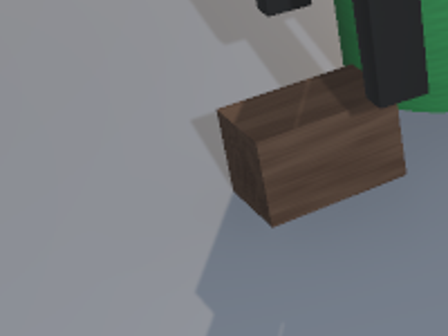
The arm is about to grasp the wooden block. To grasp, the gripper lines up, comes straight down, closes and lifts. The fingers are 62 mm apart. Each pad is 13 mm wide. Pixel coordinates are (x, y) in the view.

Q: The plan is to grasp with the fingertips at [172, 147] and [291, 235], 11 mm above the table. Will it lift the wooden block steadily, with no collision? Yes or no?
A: No
